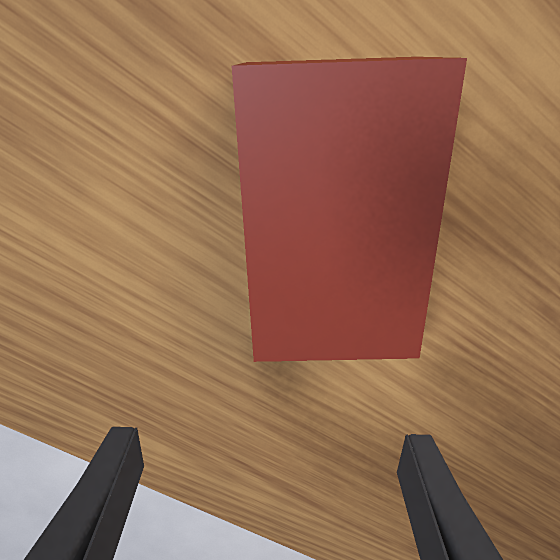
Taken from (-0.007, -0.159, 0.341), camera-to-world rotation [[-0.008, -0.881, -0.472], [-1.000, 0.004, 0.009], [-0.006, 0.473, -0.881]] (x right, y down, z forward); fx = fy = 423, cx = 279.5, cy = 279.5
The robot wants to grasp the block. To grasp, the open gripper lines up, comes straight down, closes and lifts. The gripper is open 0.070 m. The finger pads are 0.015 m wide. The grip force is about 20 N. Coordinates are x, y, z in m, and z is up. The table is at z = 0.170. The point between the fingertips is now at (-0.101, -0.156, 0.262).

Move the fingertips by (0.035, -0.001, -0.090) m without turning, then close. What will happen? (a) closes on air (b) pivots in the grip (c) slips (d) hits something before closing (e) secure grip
d
